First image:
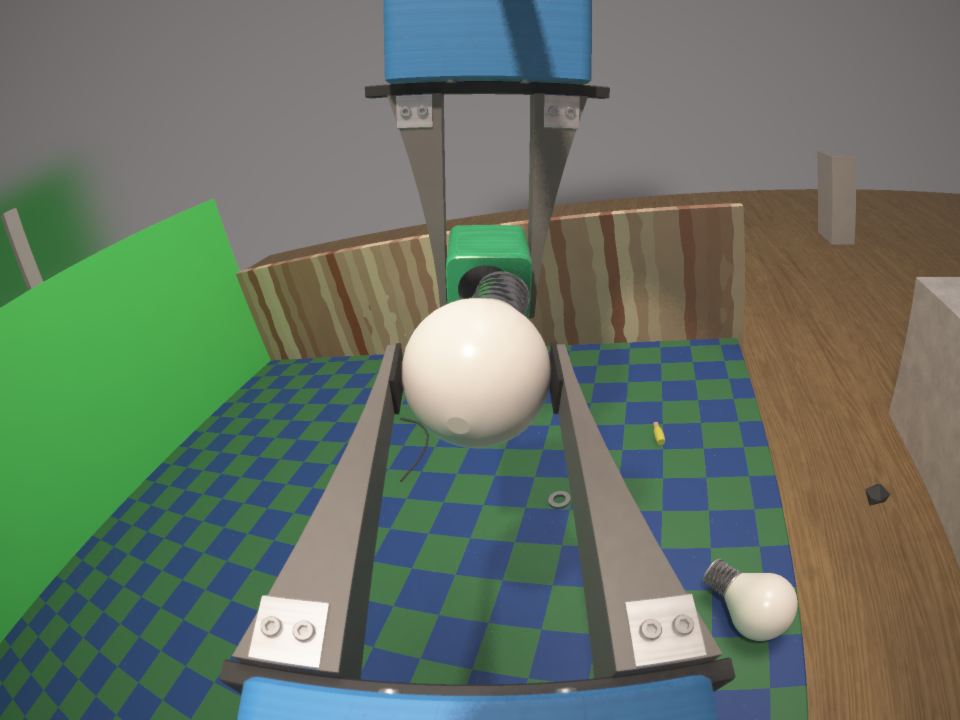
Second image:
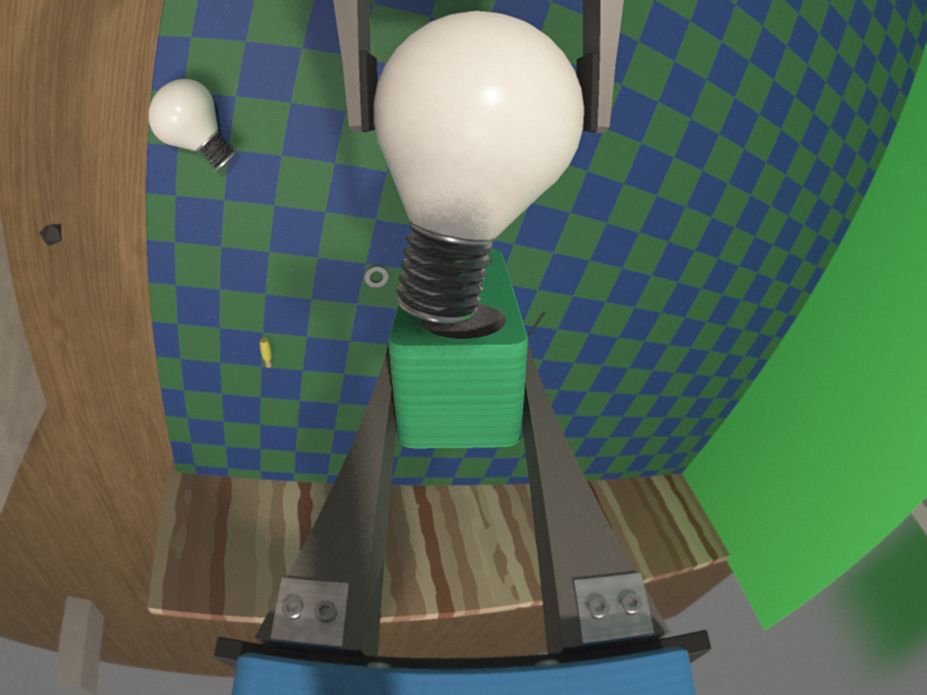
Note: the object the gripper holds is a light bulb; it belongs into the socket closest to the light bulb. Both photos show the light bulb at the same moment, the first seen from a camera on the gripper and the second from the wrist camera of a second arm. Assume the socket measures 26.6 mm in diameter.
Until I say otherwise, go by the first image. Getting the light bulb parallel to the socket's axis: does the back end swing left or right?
right

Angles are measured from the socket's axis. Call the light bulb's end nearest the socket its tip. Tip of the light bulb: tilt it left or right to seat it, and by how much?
Left by 13°

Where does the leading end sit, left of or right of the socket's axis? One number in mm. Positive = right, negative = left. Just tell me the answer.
8.4

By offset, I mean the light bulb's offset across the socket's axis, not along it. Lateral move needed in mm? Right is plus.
-8.4 mm
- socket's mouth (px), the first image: [485, 289]
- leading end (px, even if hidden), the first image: [503, 293]
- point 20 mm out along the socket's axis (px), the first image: [486, 312]
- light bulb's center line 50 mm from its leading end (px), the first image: [481, 358]
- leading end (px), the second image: [435, 305]
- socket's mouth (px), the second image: [463, 319]
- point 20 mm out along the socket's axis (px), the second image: [462, 257]
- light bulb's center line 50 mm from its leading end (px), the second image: [471, 143]
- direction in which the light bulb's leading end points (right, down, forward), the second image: [-0.21, 0.86, 0.47]
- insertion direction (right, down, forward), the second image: [0.01, 0.88, 0.48]
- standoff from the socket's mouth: 4.9 mm
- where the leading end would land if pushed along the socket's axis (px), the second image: [436, 320]
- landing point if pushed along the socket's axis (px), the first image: [502, 288]

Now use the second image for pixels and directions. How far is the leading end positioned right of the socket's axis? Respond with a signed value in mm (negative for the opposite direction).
-8.4

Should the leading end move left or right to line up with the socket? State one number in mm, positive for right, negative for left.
8.4
